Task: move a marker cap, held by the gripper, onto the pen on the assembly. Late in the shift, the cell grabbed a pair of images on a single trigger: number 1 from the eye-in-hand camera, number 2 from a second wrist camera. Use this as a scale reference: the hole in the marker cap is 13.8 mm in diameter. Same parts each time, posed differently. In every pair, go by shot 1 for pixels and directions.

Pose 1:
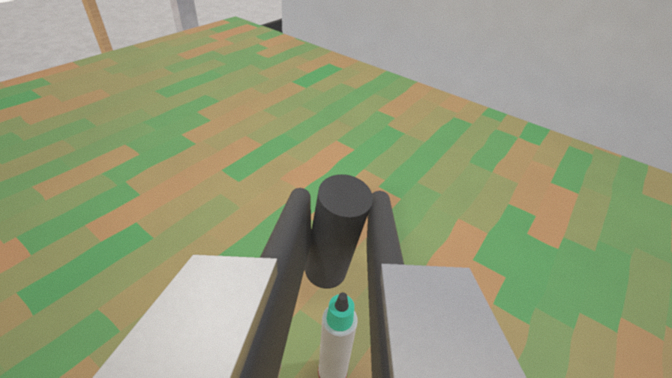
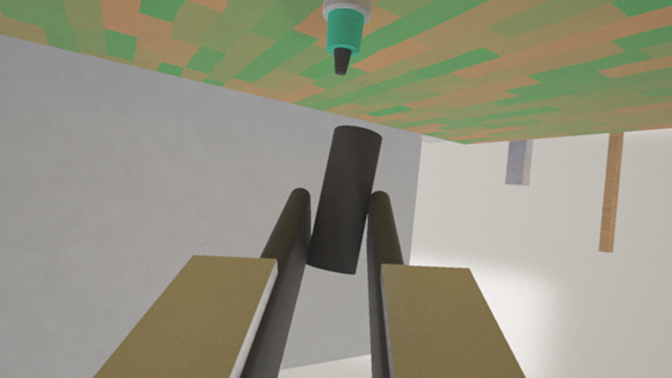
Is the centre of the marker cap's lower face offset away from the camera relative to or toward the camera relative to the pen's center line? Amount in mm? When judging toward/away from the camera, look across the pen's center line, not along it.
Toward, 1.6 mm
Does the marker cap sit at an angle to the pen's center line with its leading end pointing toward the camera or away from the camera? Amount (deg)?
Away, 6 deg
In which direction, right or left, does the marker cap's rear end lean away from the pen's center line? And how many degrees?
Right, 6 deg
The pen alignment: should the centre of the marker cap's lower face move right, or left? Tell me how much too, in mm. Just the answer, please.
Right, 8.2 mm
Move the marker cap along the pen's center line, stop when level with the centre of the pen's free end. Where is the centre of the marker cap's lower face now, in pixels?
(323, 297)
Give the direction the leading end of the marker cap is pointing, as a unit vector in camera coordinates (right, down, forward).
[-0.15, 0.65, 0.74]

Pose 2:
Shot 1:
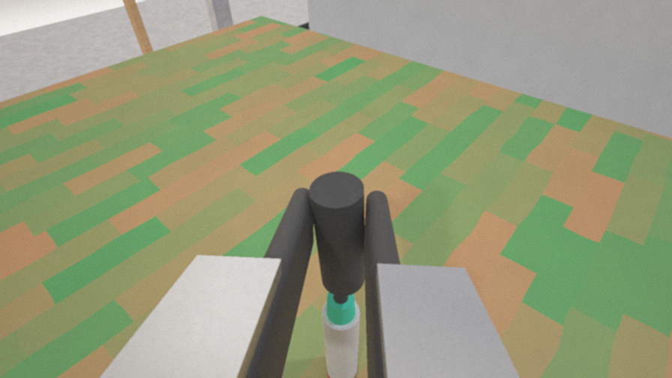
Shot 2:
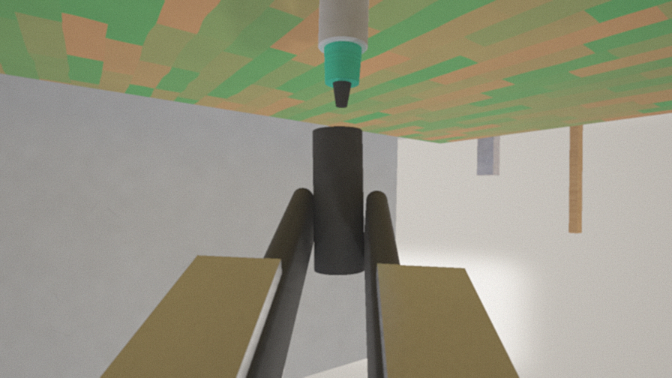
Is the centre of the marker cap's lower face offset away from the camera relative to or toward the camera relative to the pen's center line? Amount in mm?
Toward, 1.2 mm
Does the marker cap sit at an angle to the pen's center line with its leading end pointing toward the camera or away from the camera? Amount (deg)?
Toward, 1 deg
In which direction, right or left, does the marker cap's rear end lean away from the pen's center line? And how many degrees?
Left, 2 deg
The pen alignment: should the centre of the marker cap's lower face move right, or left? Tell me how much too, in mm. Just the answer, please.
Left, 1.1 mm
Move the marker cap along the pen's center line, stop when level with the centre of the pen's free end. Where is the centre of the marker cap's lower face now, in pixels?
(343, 289)
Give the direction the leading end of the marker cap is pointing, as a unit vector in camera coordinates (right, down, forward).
[0.06, 0.75, 0.66]
